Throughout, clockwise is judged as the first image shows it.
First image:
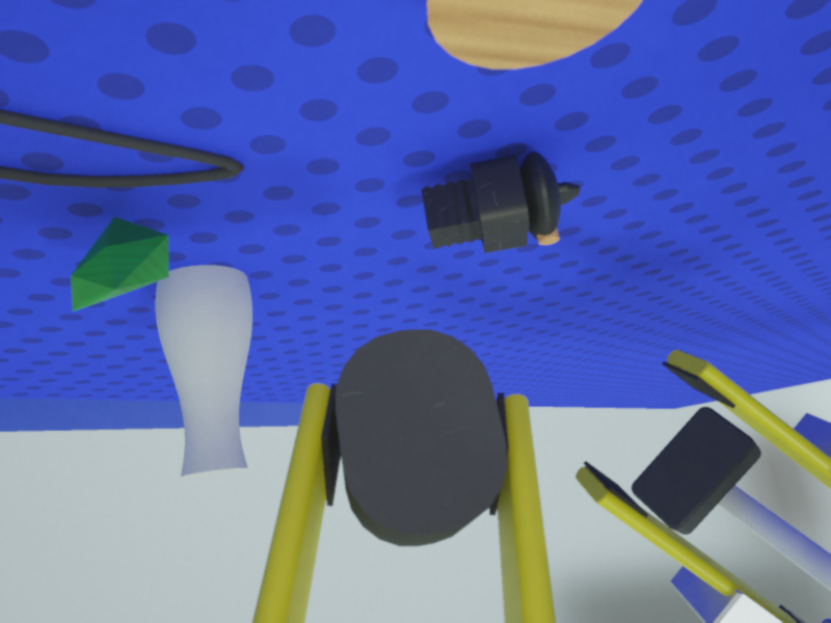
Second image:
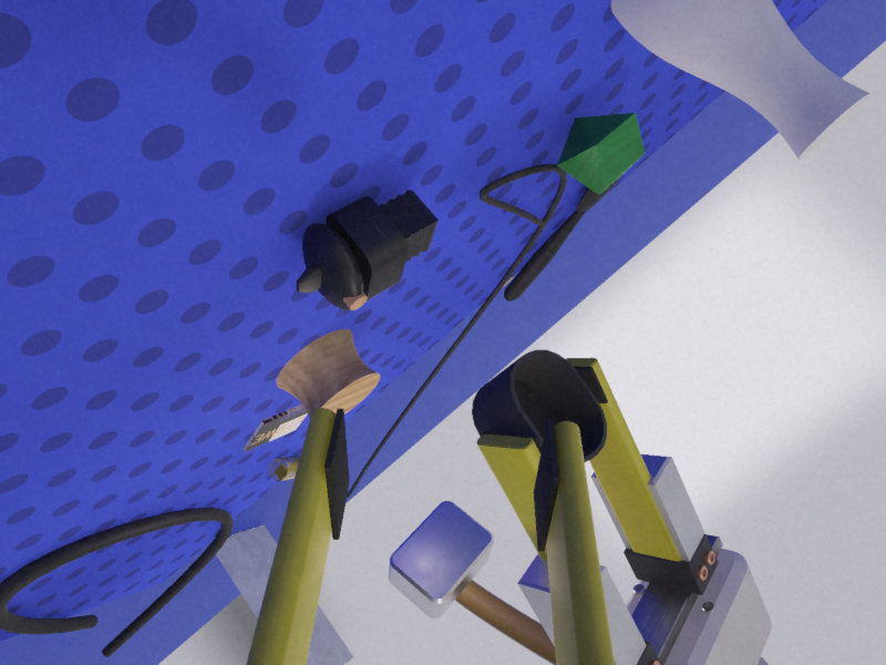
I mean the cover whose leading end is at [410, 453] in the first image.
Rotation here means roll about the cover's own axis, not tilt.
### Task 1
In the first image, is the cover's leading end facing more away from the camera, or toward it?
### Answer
away

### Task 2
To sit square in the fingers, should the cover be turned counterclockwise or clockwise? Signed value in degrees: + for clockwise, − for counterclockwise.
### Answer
13
